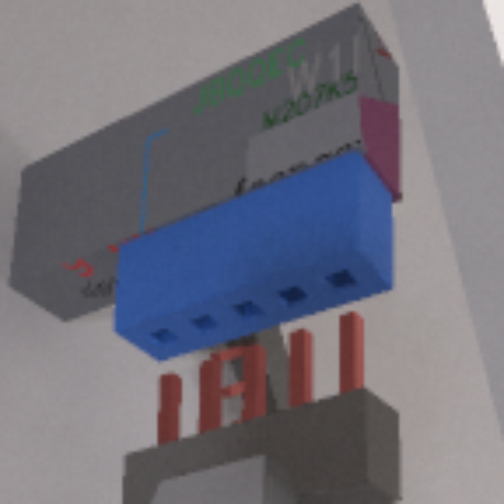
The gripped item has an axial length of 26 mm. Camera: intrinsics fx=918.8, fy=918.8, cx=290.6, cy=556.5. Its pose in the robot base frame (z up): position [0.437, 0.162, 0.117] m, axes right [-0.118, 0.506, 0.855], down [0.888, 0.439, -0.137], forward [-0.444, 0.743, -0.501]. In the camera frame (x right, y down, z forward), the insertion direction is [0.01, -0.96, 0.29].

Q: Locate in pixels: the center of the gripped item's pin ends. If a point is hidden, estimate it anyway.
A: (255, 348)

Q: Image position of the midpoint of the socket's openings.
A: (247, 311)

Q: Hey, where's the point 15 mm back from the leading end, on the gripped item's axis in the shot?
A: (253, 445)

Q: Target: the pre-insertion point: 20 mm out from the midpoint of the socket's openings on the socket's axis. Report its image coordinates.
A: (243, 432)

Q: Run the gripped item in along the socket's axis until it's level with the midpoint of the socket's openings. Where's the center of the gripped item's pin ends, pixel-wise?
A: (256, 295)

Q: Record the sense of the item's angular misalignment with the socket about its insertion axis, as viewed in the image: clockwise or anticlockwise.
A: anticlockwise

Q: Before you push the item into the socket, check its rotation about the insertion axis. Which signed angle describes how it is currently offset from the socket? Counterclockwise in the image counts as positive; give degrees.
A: +2.6°

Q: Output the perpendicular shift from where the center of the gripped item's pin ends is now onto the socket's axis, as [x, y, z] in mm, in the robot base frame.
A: [-0.6, 3.1, -3.8]

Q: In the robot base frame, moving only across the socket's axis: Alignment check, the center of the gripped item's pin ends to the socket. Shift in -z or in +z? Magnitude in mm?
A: -z, 4 mm

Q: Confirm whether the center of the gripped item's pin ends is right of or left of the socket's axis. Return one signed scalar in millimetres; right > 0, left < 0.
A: 1

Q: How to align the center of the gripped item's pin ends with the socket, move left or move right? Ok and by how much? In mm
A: Left, 1 mm

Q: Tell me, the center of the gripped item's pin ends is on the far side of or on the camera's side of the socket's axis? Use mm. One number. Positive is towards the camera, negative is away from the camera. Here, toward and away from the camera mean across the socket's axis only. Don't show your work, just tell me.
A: 5

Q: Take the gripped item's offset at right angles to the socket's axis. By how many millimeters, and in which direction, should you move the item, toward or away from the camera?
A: 5 mm away from the camera

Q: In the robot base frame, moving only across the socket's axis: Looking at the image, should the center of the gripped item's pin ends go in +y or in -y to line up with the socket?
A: +y
